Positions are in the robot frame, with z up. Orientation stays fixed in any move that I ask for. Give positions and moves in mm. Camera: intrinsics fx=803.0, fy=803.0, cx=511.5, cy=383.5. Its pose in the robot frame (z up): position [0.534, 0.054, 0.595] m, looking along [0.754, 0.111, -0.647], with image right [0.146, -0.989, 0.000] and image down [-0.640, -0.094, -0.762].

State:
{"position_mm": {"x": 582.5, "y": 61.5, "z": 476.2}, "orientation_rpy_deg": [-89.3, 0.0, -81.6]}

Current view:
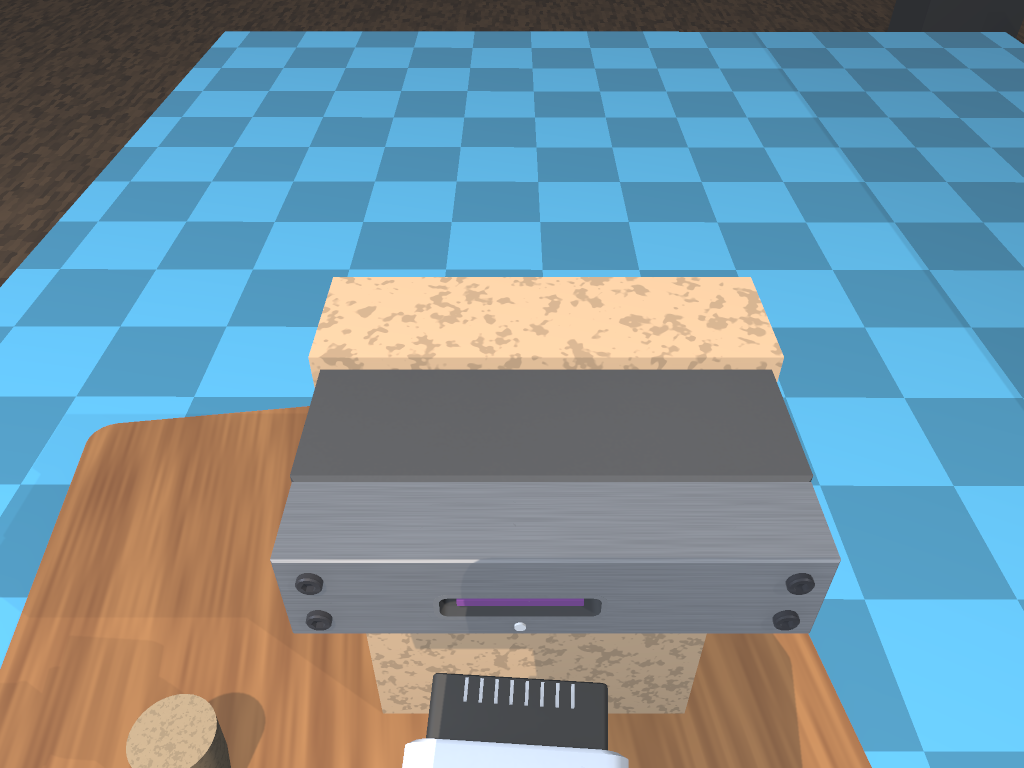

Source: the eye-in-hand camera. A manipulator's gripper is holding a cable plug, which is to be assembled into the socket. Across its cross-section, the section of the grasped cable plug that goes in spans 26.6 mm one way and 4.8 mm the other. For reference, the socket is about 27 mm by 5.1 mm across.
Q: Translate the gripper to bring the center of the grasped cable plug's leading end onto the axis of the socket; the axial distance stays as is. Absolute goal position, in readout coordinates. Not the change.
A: {"x": 582.5, "y": 61.4, "z": 475.9}
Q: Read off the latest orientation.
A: [-89.3, 0.0, -81.6]
